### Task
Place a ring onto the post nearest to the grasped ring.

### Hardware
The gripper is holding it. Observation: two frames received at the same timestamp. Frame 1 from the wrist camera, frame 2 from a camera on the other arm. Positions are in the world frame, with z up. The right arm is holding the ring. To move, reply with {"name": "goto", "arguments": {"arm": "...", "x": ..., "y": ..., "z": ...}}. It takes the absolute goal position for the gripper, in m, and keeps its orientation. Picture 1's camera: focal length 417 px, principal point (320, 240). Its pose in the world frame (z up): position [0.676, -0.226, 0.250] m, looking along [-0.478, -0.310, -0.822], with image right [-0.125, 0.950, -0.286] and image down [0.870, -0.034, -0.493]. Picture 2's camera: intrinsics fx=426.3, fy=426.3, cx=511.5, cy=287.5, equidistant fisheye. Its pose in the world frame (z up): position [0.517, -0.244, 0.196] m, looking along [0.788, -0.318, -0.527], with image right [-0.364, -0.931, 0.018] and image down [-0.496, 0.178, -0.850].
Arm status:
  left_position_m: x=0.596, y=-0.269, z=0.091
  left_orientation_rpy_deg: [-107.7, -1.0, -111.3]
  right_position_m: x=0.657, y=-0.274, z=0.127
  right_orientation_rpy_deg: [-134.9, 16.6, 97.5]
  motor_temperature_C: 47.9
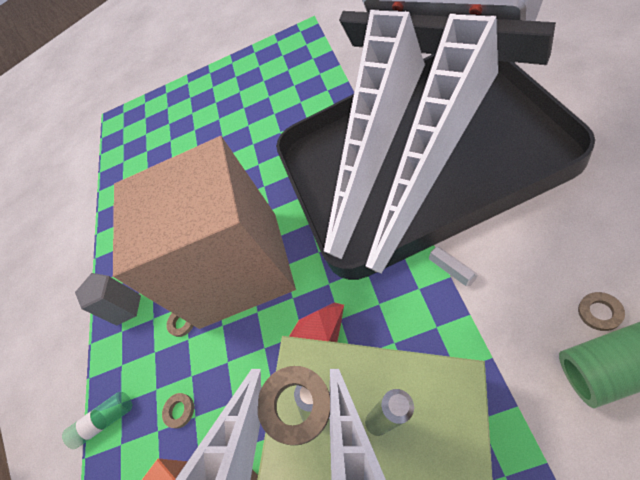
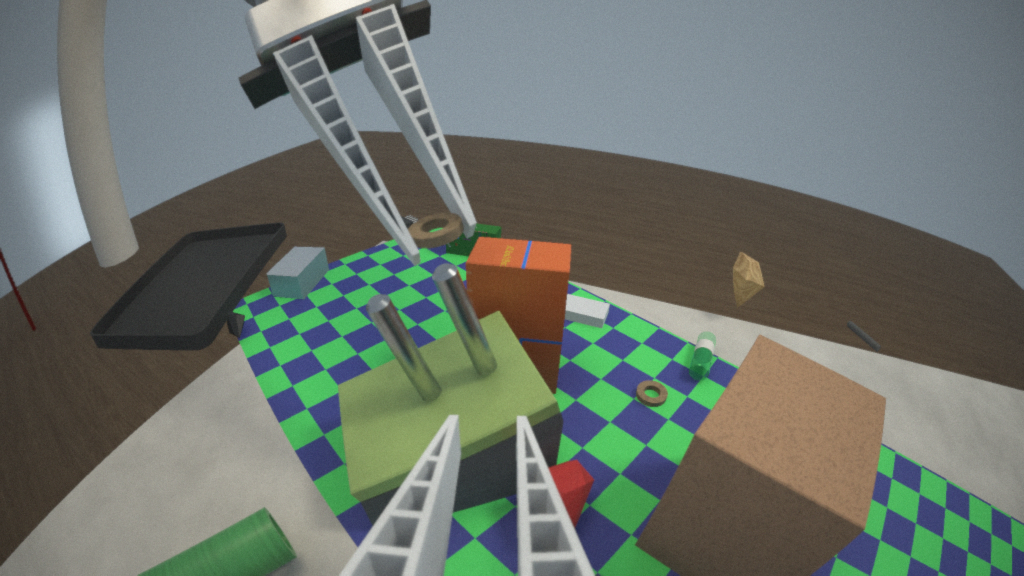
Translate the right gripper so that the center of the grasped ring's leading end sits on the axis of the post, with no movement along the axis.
{"name": "goto", "arguments": {"arm": "right", "x": 0.651, "y": -0.271, "z": 0.126}}
